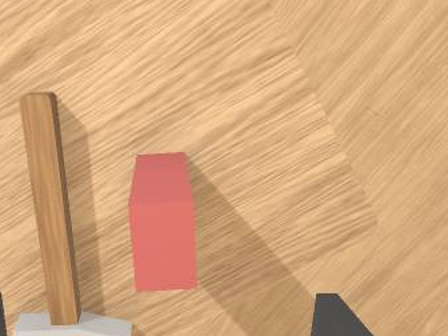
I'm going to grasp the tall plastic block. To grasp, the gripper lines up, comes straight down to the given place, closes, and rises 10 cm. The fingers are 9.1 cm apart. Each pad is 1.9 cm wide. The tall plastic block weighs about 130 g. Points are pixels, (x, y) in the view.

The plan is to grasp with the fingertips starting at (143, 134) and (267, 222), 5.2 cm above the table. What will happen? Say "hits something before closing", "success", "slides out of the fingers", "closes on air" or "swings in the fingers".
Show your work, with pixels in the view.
Way in: clear.
The fingers overlap it by 4.1 cm from their tips.
They meet a corner or a slope.
That's too steep for friction to hold.
Answer: slides out of the fingers
